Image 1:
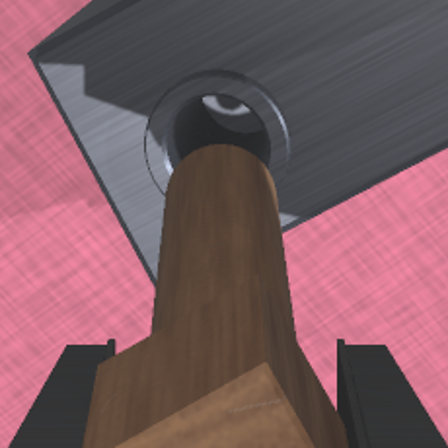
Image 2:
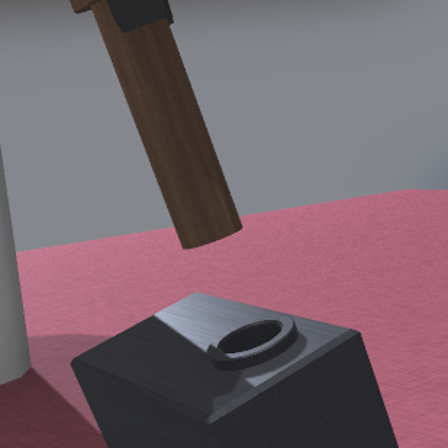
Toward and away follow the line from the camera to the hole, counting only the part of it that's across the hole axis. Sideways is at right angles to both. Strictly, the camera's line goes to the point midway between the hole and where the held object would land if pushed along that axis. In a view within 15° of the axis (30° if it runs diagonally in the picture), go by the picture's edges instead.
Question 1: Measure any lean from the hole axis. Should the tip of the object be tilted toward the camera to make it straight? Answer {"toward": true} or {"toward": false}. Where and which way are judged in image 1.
{"toward": true}
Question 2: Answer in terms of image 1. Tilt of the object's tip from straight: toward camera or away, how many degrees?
Away, 4°
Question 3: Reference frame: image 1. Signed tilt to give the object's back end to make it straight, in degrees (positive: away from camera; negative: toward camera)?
+4°
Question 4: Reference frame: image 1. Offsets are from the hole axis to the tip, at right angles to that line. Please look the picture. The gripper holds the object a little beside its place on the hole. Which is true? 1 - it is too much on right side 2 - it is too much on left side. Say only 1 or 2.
1
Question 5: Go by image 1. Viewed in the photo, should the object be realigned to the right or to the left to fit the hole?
Left
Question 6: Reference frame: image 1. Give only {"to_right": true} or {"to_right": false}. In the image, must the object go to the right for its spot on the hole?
{"to_right": false}
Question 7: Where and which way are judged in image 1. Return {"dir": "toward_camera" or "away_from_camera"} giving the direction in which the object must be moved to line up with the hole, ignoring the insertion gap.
{"dir": "away_from_camera"}
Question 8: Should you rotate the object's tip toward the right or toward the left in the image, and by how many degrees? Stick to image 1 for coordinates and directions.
Toward the right, 7°
